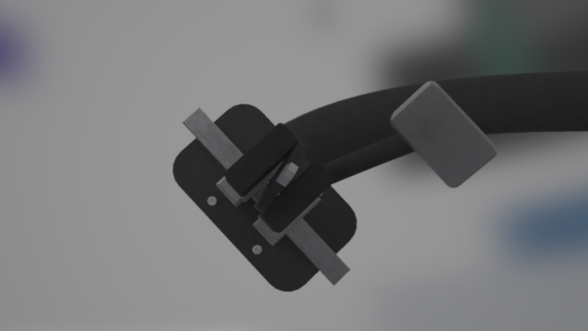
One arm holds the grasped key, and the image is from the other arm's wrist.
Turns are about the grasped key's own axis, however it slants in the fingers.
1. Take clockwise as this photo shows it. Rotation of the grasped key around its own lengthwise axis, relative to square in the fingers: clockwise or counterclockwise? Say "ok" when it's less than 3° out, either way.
counterclockwise

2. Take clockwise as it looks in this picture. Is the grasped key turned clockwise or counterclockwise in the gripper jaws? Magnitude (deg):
13.1° counterclockwise

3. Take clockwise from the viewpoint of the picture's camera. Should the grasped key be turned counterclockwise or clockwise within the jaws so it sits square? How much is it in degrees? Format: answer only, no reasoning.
13.1° clockwise

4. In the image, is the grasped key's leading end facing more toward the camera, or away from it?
toward
